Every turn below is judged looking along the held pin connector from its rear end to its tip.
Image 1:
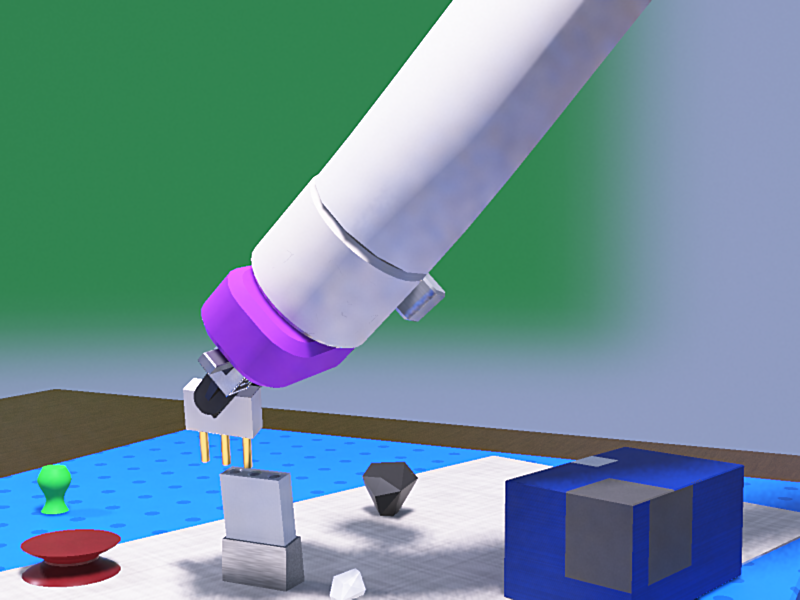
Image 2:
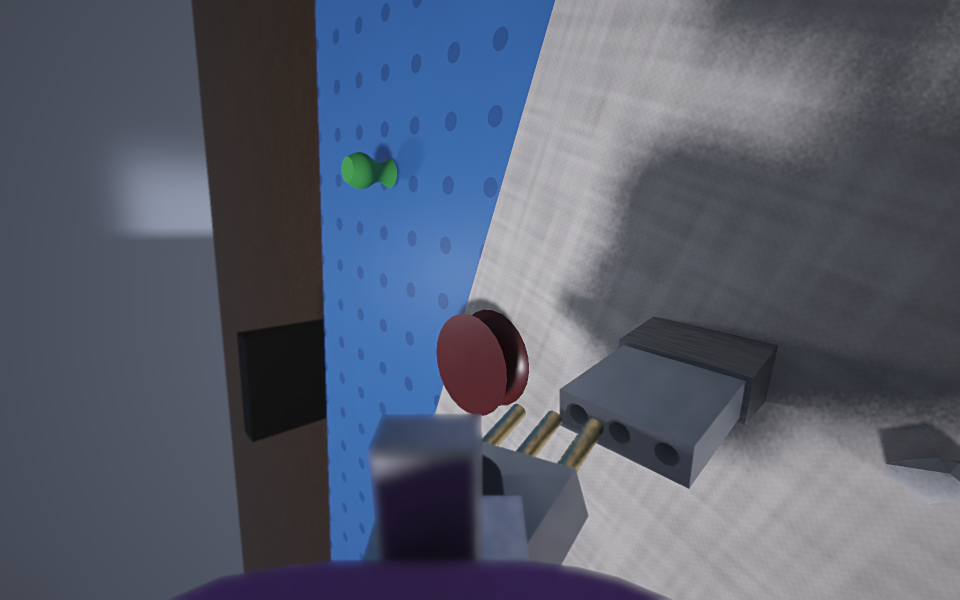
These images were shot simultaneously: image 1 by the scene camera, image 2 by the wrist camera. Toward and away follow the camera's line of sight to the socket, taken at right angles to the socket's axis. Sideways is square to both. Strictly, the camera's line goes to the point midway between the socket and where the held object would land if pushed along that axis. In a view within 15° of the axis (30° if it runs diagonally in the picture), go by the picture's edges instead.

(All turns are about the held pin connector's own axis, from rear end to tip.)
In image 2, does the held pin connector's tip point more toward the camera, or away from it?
Away

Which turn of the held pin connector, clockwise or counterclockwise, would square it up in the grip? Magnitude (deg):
Clockwise, 11.4°

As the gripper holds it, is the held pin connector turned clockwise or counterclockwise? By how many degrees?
Counterclockwise, 11.4°
